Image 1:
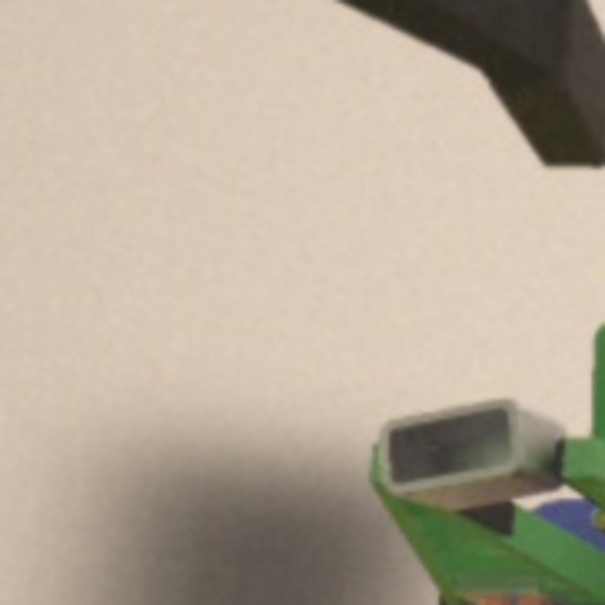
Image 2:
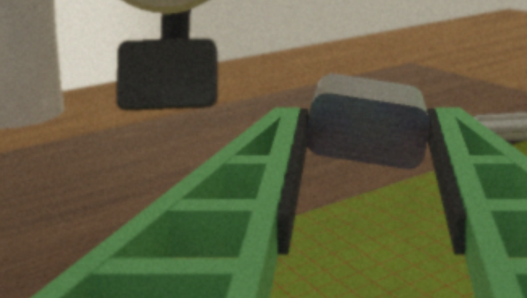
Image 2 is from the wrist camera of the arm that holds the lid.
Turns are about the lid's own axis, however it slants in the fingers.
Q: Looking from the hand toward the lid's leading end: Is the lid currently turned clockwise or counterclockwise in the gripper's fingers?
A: clockwise

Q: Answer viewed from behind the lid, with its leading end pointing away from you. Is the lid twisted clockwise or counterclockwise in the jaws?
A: clockwise

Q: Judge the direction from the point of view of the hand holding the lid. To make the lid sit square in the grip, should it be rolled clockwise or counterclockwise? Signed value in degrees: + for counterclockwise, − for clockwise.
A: +9

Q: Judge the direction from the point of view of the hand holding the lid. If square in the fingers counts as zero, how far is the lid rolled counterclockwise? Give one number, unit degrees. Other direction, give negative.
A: -9
